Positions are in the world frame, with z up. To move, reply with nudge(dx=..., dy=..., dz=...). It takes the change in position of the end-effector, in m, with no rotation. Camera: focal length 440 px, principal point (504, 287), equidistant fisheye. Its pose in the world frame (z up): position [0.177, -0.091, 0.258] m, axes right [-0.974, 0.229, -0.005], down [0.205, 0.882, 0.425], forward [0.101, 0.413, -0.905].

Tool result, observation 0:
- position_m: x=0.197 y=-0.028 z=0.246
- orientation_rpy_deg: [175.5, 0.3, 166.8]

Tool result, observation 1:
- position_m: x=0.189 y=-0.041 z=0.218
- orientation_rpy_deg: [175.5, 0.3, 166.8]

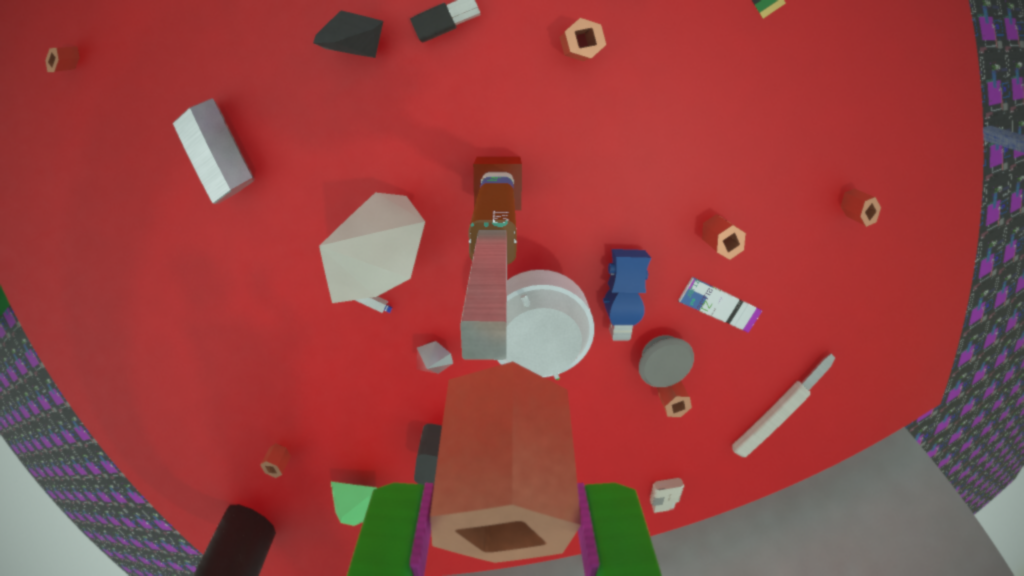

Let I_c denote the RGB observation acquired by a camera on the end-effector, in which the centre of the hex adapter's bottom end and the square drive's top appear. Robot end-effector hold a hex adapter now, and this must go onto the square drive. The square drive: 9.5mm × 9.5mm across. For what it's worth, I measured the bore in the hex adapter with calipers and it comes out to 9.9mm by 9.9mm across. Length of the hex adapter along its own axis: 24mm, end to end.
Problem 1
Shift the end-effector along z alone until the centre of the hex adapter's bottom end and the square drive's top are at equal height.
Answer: nudge(dx=0.000, dy=0.000, dz=-0.021)

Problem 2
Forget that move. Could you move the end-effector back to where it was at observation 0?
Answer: nudge(dx=0.008, dy=0.013, dz=0.028)

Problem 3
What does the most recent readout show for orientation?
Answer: [175.5, 0.3, 166.8]

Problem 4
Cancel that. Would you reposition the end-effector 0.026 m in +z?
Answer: nudge(dx=0.000, dy=0.000, dz=0.026)
